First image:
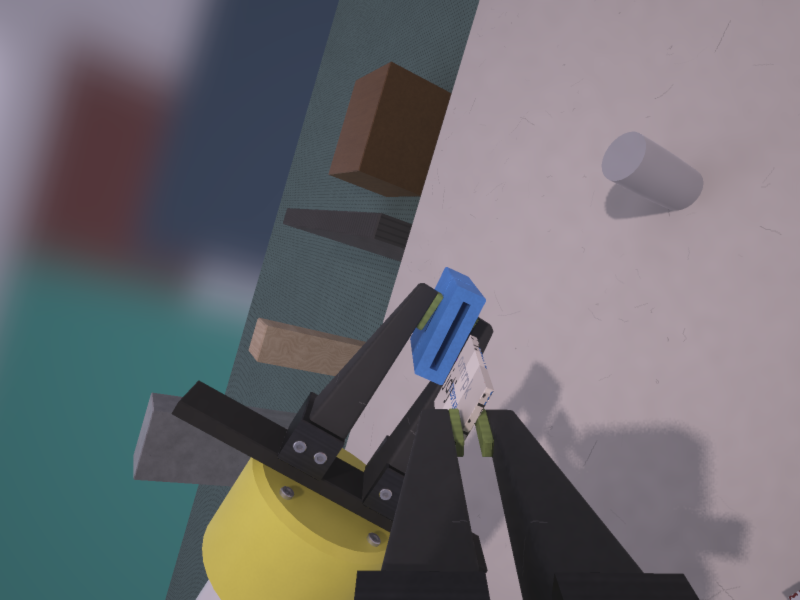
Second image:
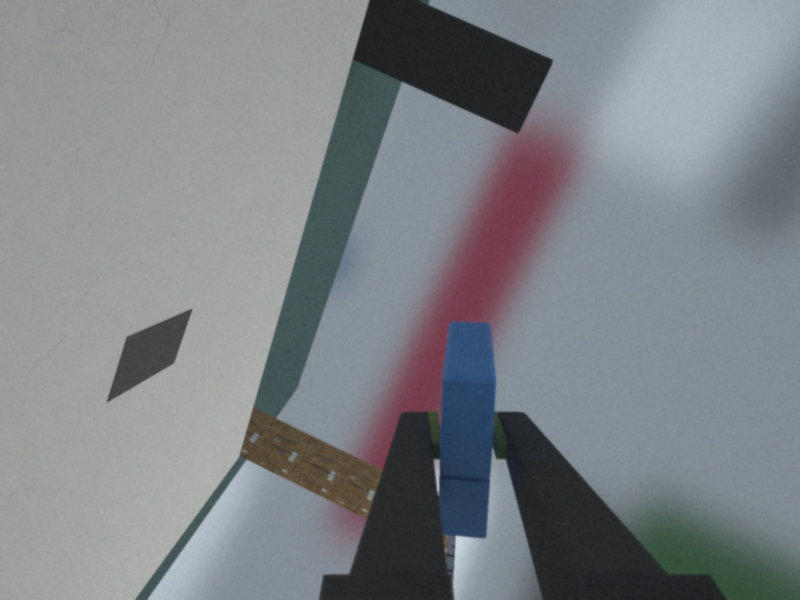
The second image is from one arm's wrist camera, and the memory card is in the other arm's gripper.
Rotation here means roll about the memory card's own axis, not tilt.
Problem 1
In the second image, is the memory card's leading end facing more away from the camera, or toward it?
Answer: toward
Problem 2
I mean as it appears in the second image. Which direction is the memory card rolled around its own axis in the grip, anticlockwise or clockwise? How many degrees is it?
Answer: anticlockwise, 24.6 deg
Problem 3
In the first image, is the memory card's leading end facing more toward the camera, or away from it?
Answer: away
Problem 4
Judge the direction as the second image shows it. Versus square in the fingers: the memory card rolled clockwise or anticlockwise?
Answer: anticlockwise
